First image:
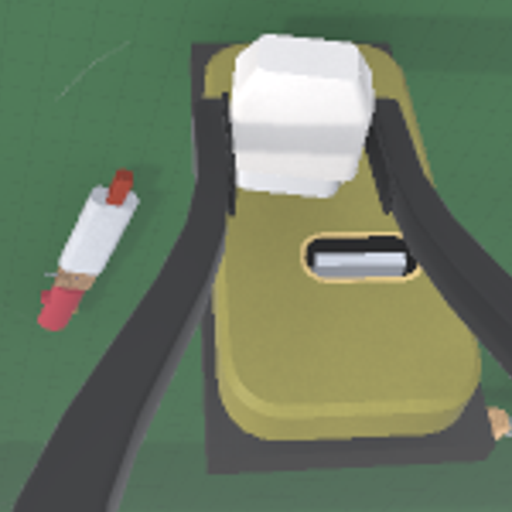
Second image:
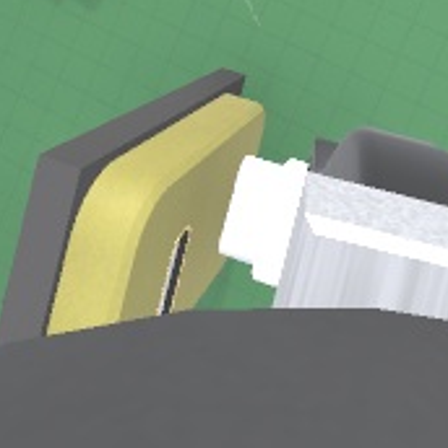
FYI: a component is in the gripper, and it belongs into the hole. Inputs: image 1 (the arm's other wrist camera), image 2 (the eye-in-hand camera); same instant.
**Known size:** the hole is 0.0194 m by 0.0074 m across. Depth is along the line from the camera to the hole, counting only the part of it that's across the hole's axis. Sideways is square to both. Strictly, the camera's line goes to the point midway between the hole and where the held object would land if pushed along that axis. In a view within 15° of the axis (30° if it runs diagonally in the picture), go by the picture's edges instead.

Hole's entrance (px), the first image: [361, 256]
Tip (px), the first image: [285, 177]
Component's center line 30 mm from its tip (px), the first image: [307, 61]
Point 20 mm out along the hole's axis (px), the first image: [384, 187]
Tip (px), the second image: [233, 203]
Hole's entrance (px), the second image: [171, 283]
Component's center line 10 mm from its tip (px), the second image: [282, 219]
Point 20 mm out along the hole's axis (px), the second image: [278, 323]
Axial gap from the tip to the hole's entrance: 4.7 mm
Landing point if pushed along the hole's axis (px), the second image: [211, 195]
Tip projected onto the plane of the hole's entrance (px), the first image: [282, 192]
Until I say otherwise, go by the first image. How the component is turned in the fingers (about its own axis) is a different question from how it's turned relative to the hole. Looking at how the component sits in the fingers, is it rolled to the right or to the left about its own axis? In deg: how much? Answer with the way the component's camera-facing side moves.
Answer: Left, 8.0°
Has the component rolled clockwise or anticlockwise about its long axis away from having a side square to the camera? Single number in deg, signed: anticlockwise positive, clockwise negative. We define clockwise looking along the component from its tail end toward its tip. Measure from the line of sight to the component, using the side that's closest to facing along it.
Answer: 7.4
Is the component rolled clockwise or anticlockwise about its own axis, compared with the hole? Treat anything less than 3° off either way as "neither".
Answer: Clockwise
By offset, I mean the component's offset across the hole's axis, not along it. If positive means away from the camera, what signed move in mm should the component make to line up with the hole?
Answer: -7.4 mm
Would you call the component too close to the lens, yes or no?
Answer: No
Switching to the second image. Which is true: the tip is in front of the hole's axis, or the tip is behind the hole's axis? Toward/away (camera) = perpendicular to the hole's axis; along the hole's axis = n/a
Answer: Behind
